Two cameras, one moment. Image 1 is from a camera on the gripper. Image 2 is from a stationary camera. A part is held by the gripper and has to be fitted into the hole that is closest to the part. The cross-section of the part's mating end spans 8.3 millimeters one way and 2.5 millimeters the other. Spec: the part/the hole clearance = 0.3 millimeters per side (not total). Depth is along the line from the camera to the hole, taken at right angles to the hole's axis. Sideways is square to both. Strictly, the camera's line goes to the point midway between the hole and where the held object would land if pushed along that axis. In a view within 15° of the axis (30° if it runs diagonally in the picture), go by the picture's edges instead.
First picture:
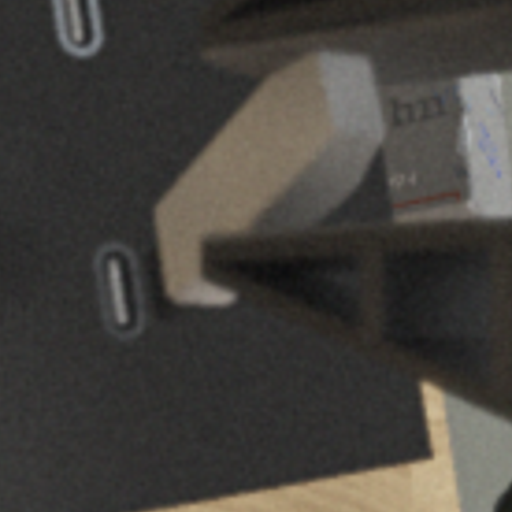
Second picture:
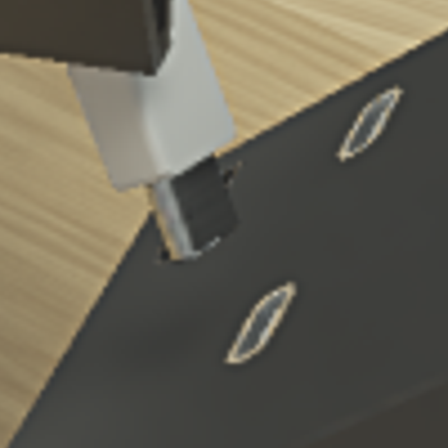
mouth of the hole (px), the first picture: [119, 291]
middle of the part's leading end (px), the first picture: [160, 286]
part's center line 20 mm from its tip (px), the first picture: [253, 191]
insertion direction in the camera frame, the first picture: [-0.37, 0.11, 0.92]
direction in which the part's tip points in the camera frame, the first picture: [-0.47, 0.38, 0.79]
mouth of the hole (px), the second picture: [261, 324]
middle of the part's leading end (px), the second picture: [207, 243]
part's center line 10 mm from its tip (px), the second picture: [163, 130]
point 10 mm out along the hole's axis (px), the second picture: [189, 235]
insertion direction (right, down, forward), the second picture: [0.64, 0.69, 0.34]
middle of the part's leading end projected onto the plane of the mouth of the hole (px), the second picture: [272, 324]
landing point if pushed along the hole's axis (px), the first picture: [136, 298]
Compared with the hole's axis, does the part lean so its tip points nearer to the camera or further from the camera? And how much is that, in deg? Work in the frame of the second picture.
nearer, 6°
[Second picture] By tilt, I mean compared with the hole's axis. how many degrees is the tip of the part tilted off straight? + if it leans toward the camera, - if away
+6°
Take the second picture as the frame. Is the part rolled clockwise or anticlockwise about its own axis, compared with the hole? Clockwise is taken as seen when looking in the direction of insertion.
clockwise
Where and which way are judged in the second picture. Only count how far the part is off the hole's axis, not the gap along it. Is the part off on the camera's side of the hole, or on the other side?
the camera's side
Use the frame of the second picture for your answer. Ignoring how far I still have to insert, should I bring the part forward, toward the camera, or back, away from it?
I should bring it back.
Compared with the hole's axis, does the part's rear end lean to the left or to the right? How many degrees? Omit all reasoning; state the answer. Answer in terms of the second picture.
right, 18°
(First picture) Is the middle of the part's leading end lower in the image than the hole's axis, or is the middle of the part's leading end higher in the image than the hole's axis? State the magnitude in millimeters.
lower, 2 mm
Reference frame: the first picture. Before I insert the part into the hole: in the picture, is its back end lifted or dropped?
Lifted
